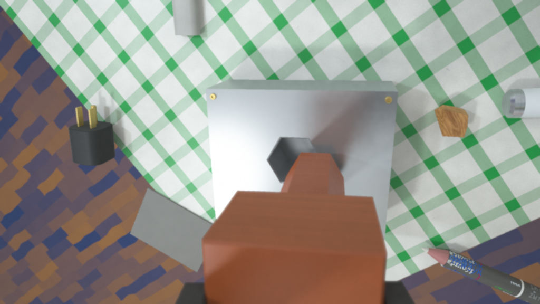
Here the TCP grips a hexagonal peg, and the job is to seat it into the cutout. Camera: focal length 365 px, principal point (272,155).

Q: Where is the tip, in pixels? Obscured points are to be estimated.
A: (315,176)
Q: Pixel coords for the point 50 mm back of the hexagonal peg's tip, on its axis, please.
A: (310,204)
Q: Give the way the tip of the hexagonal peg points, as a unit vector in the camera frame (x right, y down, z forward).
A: [0.16, -0.27, 0.95]
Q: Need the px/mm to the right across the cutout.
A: 1.4
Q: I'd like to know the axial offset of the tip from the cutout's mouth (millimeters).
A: 10.5 mm
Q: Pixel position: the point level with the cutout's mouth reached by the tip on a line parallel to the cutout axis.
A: (316,170)
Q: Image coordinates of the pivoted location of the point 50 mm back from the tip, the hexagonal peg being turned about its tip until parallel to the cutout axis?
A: (305,209)
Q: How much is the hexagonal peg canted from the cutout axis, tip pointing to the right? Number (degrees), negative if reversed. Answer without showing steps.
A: -2
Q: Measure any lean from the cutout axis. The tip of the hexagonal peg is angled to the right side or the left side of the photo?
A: It is angled to the left side.
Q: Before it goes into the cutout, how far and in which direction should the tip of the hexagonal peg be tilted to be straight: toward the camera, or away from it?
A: 5° toward the camera
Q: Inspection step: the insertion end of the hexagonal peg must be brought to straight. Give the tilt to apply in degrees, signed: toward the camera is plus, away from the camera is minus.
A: 5°
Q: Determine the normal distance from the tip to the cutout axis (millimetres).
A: 17.5 mm
